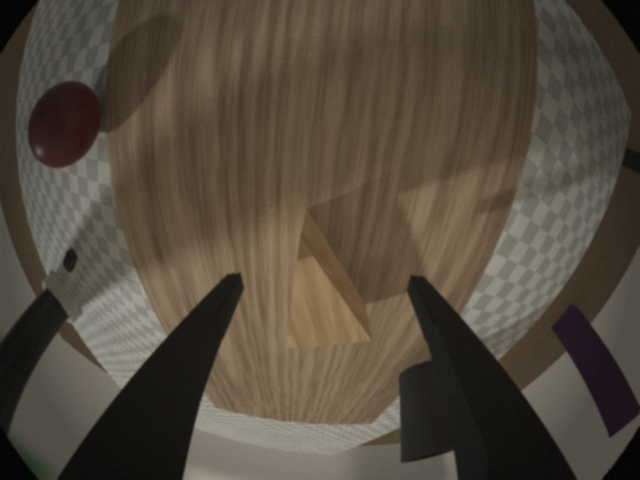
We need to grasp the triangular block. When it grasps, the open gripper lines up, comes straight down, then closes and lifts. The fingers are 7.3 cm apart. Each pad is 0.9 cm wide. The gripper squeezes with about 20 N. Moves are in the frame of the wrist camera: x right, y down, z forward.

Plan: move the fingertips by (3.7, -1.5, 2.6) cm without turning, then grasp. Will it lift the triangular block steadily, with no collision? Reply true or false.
false
